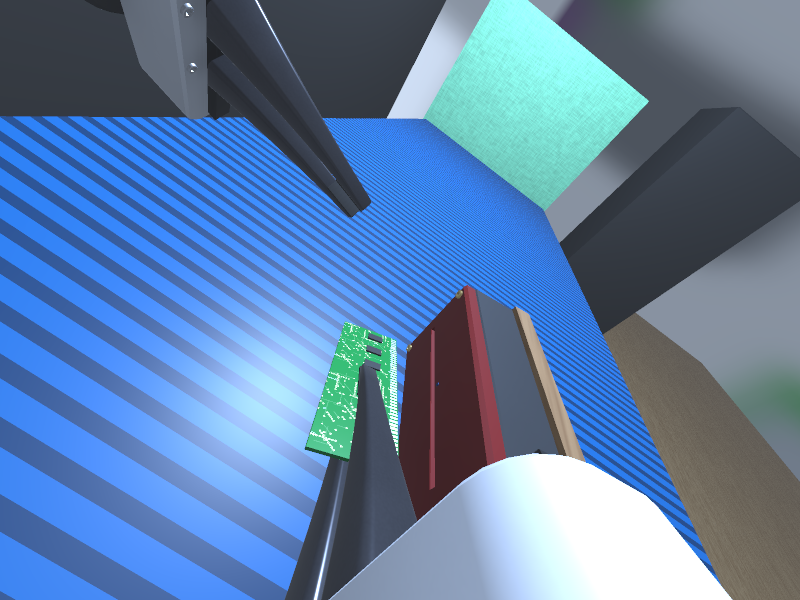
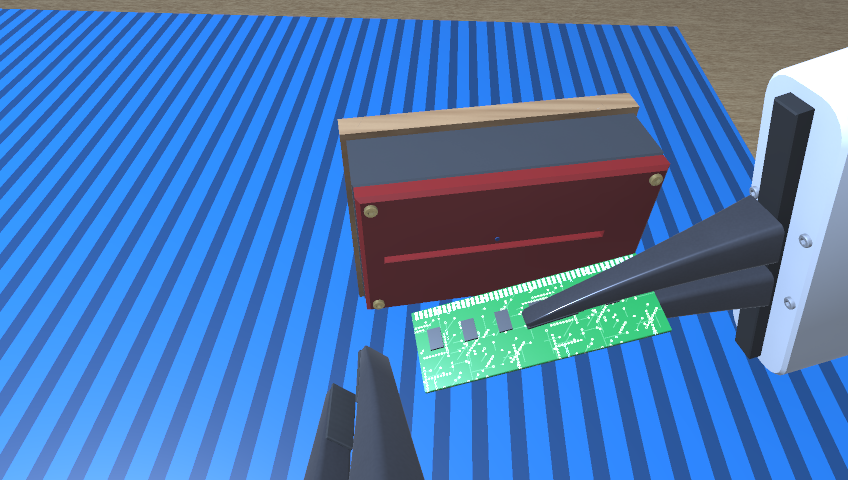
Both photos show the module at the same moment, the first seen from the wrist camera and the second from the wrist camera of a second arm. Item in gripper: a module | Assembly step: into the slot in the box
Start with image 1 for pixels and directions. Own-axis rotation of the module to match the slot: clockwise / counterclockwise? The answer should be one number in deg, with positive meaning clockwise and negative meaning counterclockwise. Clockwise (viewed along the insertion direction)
+15
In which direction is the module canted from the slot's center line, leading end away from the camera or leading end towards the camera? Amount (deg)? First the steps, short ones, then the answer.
If it were straight, the module would be seen about 69° from end-on
It's seen about 75° from end-on
Its back end leans 75 - 69 = 6° away from the camera, so its leading end points towards the camera
=> Towards, 6°
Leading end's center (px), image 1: x=396, y=389
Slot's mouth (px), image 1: x=432, y=389
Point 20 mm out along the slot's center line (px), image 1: x=399, y=373
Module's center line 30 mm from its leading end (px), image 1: x=340, y=370
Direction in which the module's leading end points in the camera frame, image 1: [0.91, 0.36, 0.17]
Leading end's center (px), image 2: x=521, y=284
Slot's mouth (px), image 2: x=496, y=246
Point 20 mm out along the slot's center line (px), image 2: x=508, y=282
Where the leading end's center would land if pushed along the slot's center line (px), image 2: x=509, y=252
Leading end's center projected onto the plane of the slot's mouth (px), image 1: x=427, y=403
